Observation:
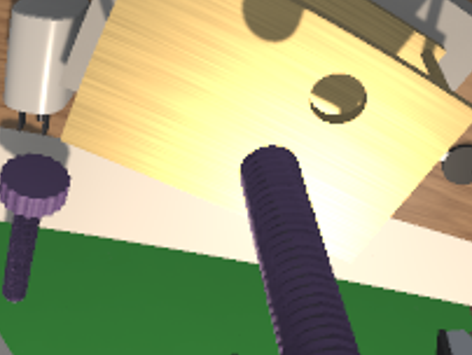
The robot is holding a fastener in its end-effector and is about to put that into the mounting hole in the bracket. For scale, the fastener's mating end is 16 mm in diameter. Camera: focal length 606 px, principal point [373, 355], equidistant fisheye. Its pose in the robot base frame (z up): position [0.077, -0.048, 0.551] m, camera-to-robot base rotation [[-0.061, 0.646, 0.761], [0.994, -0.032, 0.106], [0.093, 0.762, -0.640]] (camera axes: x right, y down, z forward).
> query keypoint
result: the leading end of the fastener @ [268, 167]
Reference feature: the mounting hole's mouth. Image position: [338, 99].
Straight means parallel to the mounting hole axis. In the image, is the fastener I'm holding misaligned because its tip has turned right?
No
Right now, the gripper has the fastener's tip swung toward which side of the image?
Left
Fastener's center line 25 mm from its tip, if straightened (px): [264, 225]
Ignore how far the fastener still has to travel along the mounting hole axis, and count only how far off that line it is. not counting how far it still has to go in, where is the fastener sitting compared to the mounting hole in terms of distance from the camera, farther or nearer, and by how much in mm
farther, 2.7 mm
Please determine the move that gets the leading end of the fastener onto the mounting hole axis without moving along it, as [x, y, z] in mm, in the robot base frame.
[-2.7, 19.6, 0.0]
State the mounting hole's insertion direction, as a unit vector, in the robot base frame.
[0.00, 0.00, -1.00]
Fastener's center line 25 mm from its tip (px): [286, 235]
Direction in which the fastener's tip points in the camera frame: [-0.28, -0.82, 0.49]
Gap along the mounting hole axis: 34.8 mm
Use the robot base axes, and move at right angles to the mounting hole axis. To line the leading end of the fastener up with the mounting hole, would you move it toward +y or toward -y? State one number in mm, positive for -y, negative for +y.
-19.6
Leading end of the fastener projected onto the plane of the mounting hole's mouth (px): [273, 108]
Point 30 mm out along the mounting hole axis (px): [343, 147]
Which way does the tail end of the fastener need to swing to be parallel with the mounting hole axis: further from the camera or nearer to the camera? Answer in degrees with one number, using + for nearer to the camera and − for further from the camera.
8
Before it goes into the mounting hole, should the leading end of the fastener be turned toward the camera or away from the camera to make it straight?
away
